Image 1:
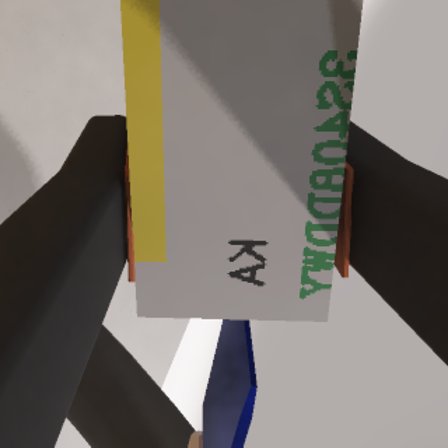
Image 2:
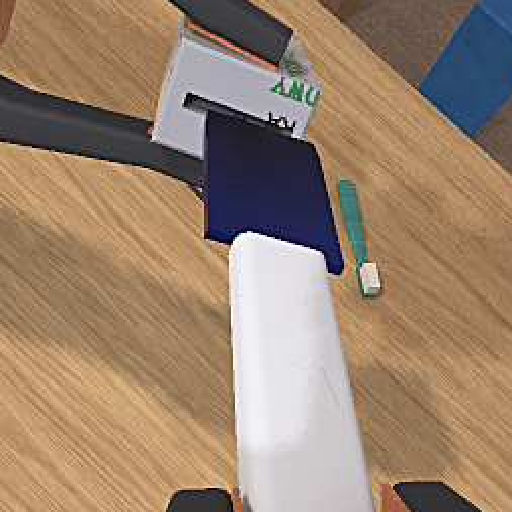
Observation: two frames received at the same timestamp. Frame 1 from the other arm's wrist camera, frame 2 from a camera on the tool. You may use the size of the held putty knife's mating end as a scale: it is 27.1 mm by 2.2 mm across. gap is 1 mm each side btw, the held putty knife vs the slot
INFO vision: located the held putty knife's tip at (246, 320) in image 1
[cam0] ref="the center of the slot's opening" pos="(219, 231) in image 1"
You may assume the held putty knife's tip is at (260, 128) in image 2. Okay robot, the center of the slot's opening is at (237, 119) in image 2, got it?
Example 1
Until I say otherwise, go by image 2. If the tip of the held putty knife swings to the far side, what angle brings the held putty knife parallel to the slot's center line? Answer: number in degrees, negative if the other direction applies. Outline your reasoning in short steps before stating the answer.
If it were straight, the held putty knife would be seen about 17° from end-on
It's seen about 26° from end-on
Its rear end leans 26 - 17 = 9° to the far side, so its tip points to the near side
=> 9

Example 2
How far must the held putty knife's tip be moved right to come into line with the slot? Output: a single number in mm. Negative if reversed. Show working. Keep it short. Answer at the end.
Tip at (260, 128), slot at (237, 119)
Gap along the axis ≈ 23.4 mm
Pushed straight in, it lands at (255, 100)
Its miss has a component of 20.1 px right
Scale that way ≈ 3.89 px/mm
Offset = 20.1 / 3.89 = 5.2 mm
=> -5.2

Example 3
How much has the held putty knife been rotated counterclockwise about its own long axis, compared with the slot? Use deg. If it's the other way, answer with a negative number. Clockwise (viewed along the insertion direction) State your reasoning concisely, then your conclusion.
Across its tip, its midline runs from (206, 111) to (312, 145)
Matched to the slot, that would run from (207, 110) to (311, 146)
So it's rolled about 1° counterclockwise
=> 1

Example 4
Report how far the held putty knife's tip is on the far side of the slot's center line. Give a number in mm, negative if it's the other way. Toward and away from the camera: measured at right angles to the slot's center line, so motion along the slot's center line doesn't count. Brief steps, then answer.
Image 2: tip at (260, 128), slot at (237, 119)
Image 1: tip at (246, 320), slot at (219, 231)
Let g be the gap along the axis, d the offset away from image 2's camera, and s the offset to the right in image 2
s ≈ 5.2 mm
In image 2 it looks 2.8 mm out along the axis: 0.28 g + 0.96 d - 0.04 s = 2.8
In image 1 it looks 16.1 mm out along the axis: 0.77 g - 0.27 d - 0.58 s = 16.1
Solving: g = 23.5 mm, d = -3.7 mm
=> -3.7
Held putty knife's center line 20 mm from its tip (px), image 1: (229, 385)
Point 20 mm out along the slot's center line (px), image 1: (218, 317)
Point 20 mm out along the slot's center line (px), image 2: (240, 143)
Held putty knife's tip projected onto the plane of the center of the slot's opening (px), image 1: (250, 222)

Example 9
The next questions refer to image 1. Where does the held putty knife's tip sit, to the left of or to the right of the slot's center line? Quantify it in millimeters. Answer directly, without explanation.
5.5 mm right

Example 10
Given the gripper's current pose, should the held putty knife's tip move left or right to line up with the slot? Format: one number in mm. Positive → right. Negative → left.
-5.5

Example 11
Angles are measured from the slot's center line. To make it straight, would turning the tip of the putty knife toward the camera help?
No
